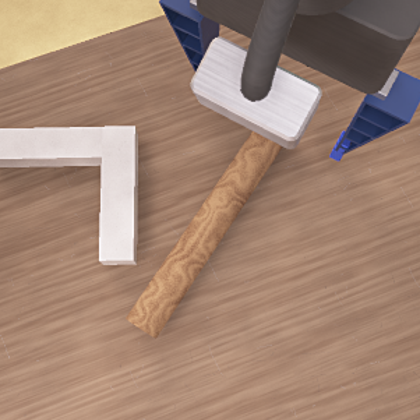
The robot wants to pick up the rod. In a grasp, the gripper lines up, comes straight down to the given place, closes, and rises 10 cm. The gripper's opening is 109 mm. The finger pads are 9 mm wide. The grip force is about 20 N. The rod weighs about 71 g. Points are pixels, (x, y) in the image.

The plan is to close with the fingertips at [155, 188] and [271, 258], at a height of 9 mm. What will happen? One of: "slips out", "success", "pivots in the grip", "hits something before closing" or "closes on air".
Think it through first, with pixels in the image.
Way in: clear.
The fingers overlap it by 18 mm from their tips.
Width at the pads: 27 mm
Once gripped, the pads press on it head-on.
Weight: about 71 g
Center of mass: [212, 221], 1 mm horizontally from the middle of where it's gripped
The pads can hold that.
Answer: success
